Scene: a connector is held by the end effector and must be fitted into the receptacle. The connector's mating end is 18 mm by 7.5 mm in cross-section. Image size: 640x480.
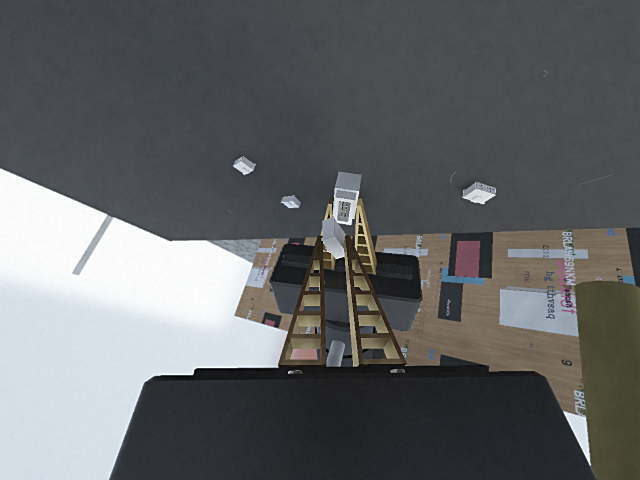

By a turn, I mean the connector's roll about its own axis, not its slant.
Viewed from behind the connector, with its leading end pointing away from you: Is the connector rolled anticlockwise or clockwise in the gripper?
anticlockwise
